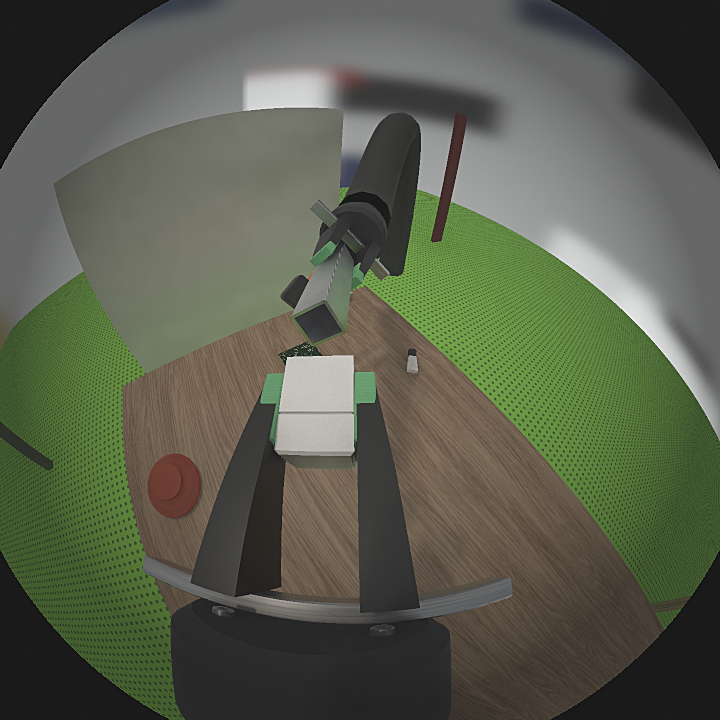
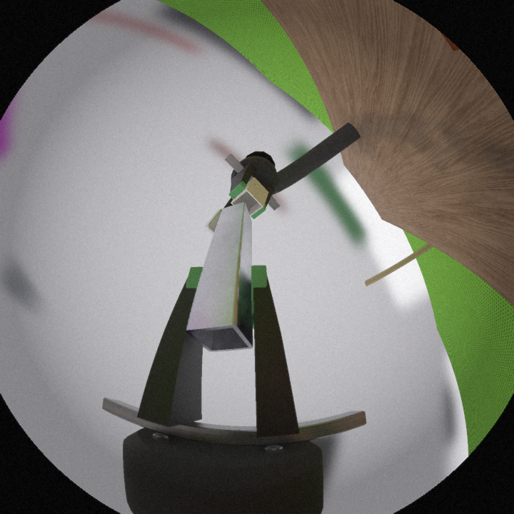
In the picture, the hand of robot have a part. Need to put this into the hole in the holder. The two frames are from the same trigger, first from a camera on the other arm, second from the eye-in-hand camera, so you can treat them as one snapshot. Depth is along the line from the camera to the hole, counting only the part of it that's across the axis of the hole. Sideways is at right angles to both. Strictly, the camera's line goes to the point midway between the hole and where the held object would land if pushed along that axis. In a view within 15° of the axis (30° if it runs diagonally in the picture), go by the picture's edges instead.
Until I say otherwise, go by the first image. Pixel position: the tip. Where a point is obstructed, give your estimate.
(318, 324)
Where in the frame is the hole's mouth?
(323, 373)
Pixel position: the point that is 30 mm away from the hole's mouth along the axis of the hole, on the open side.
(328, 318)
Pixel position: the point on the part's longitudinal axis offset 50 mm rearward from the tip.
(330, 283)
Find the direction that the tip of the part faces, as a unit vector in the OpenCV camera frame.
[-0.02, 0.64, -0.77]
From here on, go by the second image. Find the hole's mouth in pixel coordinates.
(246, 204)
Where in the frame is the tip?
(237, 215)
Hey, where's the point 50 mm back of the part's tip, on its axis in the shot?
(231, 250)
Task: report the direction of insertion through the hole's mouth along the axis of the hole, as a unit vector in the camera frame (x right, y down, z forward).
[0.20, -0.71, 0.68]
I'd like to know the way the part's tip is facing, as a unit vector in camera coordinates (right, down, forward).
[-0.03, -0.61, 0.79]
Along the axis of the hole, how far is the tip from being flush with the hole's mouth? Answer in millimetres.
29.5 mm
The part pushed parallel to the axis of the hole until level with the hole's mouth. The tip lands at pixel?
(245, 199)
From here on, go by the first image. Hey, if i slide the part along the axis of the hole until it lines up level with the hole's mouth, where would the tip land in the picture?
(312, 378)
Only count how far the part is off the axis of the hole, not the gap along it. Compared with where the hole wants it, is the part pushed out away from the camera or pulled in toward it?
Pushed out
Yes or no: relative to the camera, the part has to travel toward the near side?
Yes
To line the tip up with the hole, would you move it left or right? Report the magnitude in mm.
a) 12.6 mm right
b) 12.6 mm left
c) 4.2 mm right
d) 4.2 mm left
c
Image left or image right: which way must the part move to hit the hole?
Image right
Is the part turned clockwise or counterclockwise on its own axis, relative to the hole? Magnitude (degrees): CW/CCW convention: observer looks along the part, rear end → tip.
Clockwise, 26°
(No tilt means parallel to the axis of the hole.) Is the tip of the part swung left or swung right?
It's swung left.
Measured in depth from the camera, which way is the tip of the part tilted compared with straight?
Toward the camera
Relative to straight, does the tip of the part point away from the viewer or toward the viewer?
toward
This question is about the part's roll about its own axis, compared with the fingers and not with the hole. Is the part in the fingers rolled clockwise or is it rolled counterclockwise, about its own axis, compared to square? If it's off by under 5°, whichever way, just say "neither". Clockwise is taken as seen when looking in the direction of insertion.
Counterclockwise
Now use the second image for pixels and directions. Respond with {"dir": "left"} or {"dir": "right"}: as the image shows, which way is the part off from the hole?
{"dir": "left"}
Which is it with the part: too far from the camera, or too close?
Too close to the camera, 5.2 mm.
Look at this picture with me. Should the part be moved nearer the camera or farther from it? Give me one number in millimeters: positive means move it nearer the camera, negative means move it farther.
-5.2 mm
